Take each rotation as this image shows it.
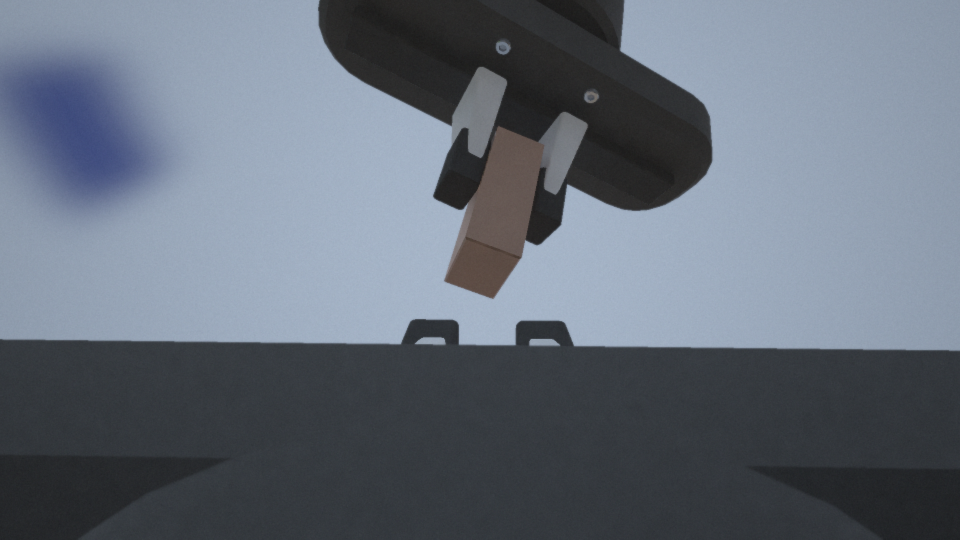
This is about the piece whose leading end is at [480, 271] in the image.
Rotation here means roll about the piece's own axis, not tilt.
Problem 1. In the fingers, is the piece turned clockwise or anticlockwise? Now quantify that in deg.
anticlockwise, 7 degrees
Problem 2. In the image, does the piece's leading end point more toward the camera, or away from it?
toward
